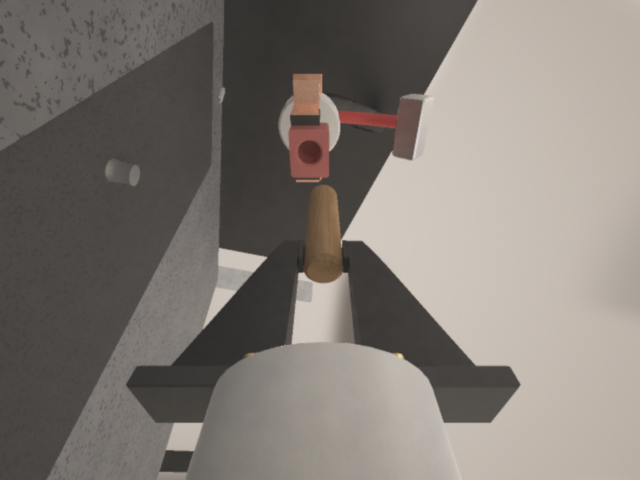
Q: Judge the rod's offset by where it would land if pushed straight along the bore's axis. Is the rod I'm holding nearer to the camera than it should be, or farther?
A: It's farther than it should be.
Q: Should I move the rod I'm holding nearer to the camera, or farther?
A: I should move it nearer.
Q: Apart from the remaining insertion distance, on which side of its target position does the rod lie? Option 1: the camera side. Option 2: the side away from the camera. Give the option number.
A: 2
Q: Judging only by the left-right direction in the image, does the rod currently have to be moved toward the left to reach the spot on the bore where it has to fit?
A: Yes
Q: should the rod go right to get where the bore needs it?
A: no
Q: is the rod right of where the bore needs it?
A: yes
